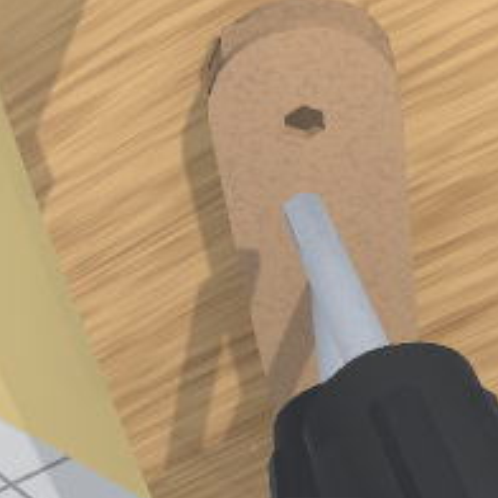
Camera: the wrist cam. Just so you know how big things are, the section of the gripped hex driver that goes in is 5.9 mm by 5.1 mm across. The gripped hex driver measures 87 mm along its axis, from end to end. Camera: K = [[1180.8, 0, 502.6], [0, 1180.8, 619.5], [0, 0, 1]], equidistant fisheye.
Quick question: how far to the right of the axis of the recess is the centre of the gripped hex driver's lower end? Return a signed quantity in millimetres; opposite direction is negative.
-1.5

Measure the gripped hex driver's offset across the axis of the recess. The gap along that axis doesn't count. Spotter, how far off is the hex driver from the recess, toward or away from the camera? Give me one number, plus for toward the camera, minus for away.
-2.0 mm

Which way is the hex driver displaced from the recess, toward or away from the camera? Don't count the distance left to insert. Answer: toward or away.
away

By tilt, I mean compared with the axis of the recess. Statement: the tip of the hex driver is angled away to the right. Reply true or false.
false

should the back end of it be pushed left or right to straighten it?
left
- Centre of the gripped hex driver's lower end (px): (301, 206)
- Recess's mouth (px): (304, 122)
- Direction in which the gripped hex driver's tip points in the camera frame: [-0.37, -0.81, 0.46]
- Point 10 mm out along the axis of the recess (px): (308, 164)
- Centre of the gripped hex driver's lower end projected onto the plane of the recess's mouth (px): (295, 134)
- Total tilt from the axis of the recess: 11.7°
